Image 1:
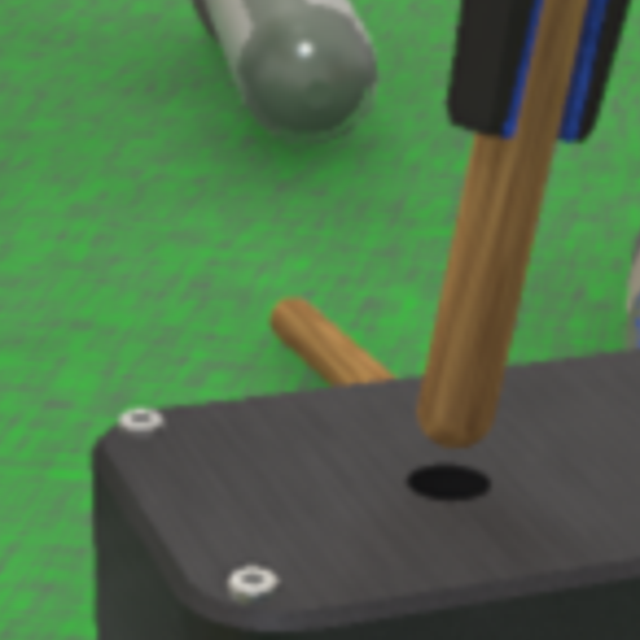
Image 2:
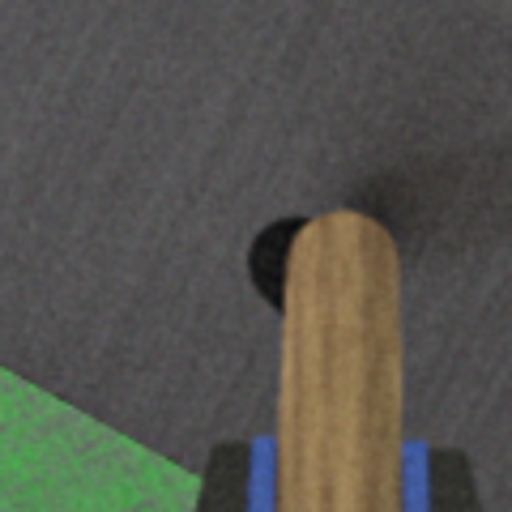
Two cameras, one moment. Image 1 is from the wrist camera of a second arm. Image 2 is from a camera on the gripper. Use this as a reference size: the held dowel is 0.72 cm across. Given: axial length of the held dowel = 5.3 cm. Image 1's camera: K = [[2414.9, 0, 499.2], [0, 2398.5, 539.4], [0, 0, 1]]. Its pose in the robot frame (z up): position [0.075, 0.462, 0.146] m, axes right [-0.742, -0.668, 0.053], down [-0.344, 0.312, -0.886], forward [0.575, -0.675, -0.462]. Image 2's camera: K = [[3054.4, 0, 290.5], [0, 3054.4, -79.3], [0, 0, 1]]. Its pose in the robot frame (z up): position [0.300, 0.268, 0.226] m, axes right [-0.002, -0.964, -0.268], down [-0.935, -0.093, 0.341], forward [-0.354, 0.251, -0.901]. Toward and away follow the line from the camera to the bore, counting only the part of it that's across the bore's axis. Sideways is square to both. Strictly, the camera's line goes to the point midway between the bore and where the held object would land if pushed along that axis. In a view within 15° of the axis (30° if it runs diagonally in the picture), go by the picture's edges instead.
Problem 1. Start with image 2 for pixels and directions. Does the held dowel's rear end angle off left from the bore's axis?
no
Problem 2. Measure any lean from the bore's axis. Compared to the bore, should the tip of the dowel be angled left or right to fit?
Right.
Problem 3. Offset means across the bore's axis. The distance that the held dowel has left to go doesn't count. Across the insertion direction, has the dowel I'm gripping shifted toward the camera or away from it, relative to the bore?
It has shifted toward the camera.
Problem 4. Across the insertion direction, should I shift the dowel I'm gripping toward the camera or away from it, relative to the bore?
I should shift it away from the camera.
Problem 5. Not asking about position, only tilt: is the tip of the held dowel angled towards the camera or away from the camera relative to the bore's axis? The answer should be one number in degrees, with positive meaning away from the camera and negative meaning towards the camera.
7
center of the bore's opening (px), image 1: (448, 482)
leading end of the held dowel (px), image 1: (448, 446)
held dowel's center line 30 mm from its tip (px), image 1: (517, 127)
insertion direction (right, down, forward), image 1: [-0.05, 0.89, 0.46]
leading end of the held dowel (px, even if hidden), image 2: (343, 242)
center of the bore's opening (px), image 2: (303, 268)
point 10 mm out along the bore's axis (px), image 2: (261, 338)
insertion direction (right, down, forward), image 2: [0.27, -0.34, 0.90]
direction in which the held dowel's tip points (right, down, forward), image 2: [0.02, -0.35, 0.94]
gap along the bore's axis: 1.5 mm
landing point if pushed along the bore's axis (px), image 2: (349, 232)
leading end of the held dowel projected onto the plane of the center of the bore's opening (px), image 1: (447, 461)
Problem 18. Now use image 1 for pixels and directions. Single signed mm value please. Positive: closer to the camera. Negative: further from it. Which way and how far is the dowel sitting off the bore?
-4.4
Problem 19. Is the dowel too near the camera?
No
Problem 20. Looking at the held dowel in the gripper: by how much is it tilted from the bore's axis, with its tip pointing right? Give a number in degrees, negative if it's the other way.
-9
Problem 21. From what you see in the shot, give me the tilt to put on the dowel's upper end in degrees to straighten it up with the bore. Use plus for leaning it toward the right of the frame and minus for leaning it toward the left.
-9°
